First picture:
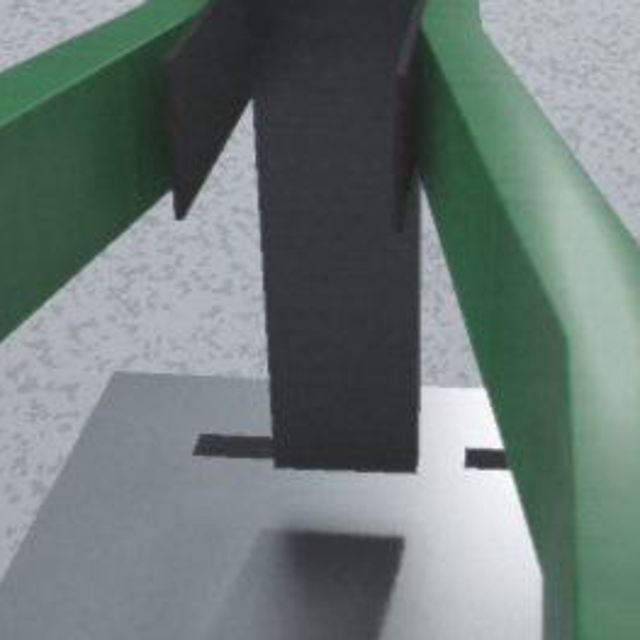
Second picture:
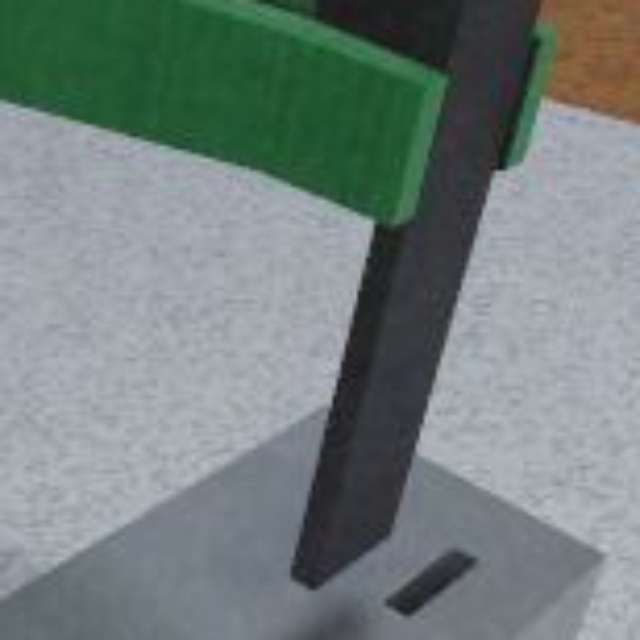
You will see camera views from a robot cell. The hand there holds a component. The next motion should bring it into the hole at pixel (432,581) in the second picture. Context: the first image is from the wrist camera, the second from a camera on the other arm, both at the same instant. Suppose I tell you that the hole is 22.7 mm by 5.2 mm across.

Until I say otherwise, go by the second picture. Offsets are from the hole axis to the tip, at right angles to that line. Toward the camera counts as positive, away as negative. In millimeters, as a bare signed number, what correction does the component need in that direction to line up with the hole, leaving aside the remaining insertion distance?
-10.4

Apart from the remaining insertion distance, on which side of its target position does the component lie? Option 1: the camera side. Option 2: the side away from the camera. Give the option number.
1

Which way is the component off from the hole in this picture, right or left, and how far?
Left, 15.2 mm
